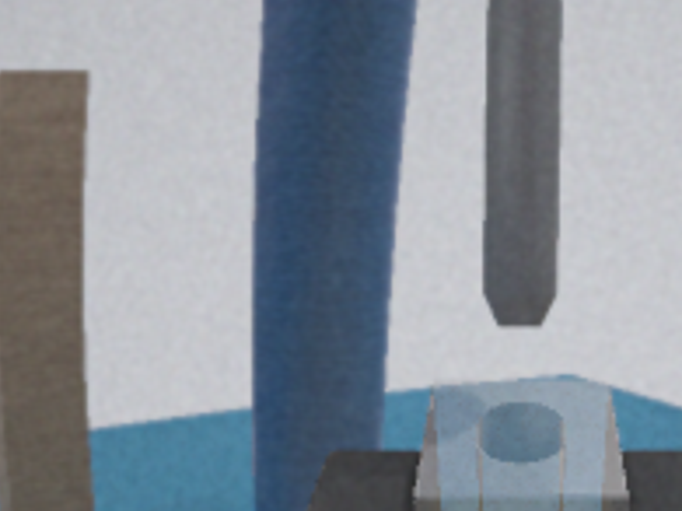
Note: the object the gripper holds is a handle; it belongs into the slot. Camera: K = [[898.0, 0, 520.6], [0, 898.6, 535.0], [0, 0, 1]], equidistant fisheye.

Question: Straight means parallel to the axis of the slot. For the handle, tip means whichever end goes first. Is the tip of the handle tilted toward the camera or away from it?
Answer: toward
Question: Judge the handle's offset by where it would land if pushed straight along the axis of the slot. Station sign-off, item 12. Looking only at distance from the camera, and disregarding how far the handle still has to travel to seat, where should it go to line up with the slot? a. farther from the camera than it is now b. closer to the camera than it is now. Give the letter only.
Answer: b
